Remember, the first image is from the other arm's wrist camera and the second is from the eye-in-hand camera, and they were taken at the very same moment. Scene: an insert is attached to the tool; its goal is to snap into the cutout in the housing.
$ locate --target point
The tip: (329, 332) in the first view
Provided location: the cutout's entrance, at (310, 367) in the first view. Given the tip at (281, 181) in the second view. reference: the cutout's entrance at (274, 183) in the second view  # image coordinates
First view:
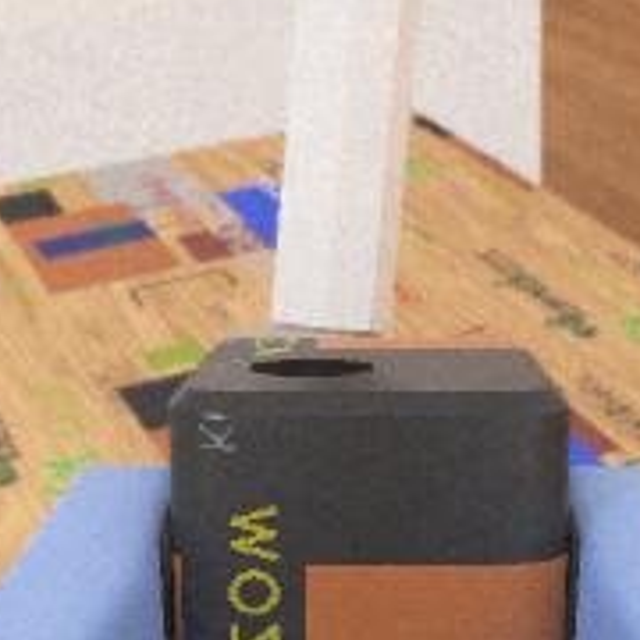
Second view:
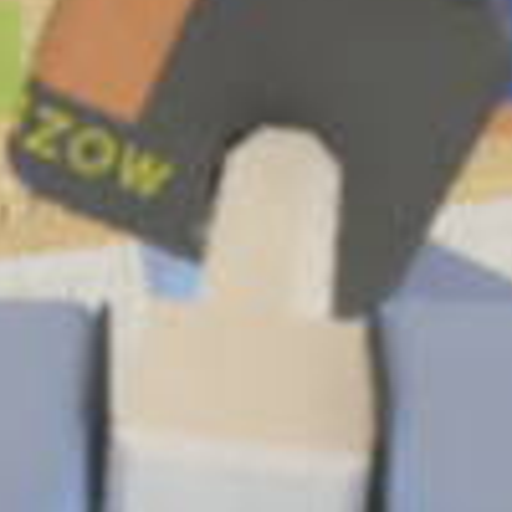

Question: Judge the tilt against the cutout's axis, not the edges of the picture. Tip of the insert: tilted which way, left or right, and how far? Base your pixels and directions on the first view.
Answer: 6° to the left
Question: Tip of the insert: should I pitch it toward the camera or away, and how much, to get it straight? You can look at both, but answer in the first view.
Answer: Away, 4°
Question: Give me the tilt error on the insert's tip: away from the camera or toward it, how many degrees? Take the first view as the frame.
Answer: Toward the camera, 4°
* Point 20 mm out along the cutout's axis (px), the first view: (308, 116)
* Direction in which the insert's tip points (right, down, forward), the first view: [-0.10, 0.98, 0.16]
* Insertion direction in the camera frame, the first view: [0.00, 0.97, 0.24]
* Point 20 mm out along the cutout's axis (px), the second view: (270, 287)
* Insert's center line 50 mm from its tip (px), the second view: (248, 412)
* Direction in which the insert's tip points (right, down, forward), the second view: [0.06, -0.38, 0.92]
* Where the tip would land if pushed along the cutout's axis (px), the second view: (281, 167)
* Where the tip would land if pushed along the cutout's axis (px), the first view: (329, 367)
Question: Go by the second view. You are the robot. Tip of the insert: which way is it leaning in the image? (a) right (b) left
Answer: a
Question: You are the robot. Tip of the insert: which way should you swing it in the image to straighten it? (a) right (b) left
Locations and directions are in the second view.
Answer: b
